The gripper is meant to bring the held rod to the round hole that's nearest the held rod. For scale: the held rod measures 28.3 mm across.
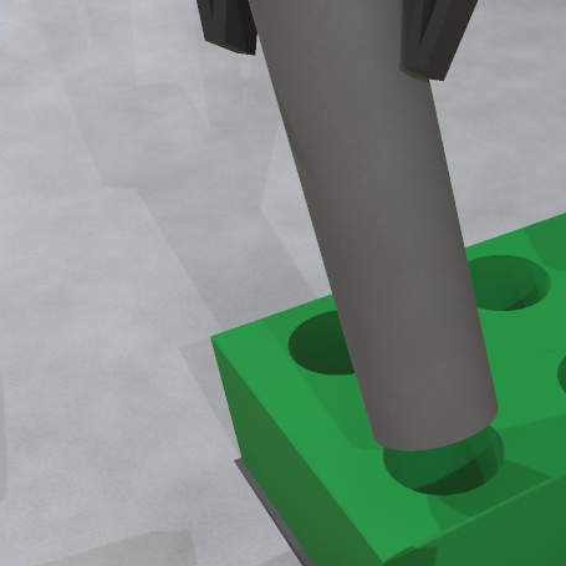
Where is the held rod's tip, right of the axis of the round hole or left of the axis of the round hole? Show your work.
Tip at (435, 419), round hole at (444, 451)
Gap along the axis ≈ 16.3 mm
Pushed straight in, it lands at (438, 471)
Its miss has a component of 6.6 px left
Scale that way ≈ 4.27 px/mm
Offset = 6.6 / 4.27 = 1.5 mm
So: Left
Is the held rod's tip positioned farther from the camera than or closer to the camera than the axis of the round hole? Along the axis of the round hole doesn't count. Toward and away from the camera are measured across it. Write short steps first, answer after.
Tip at (435, 419), round hole at (444, 451)
Gap along the axis ≈ 16.3 mm
Pushed straight in, it lands at (438, 471)
Its miss has a component of 19.8 px closer to the camera
Scale that way ≈ 2.97 px/mm
Offset = 19.8 / 2.97 = 6.7 mm
So: Closer
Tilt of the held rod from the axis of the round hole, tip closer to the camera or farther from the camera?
Closer
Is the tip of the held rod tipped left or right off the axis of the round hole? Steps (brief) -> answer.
Tip at (435, 419)
50 mm back along its center line: (379, 192)
If it were straight, that would be at (424, 216)
The difference has a component of 45.2 px left
At about 5.31 px/mm, that's 45.2 / 5.31 = 8.5 mm
Its rear end leans asin(8.5 / 50) = 10° that way, so its tip points right
So: Right
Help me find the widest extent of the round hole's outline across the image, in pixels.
121 px
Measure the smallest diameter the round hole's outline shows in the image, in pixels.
83 px
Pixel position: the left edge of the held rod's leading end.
(372, 432)
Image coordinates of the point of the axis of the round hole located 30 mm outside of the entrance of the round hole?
(439, 350)
